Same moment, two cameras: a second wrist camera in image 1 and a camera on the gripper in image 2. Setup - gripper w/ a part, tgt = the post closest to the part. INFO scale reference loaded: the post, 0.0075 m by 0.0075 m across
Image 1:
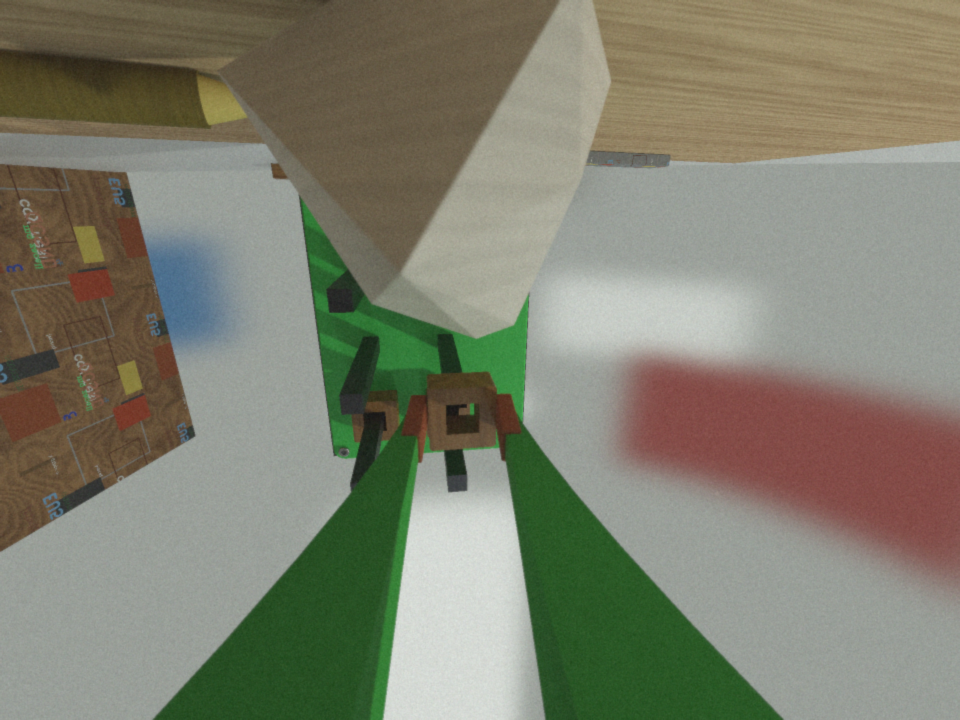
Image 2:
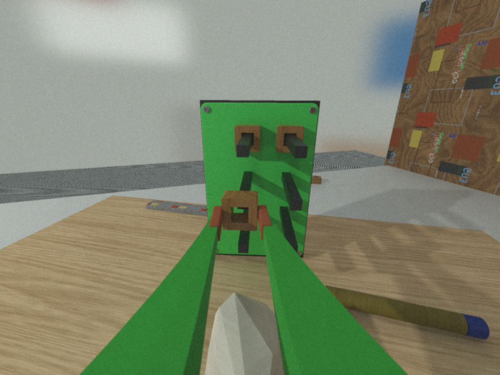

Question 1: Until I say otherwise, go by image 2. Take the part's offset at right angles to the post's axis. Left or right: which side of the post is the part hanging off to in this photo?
left

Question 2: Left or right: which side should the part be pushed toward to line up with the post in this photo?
right
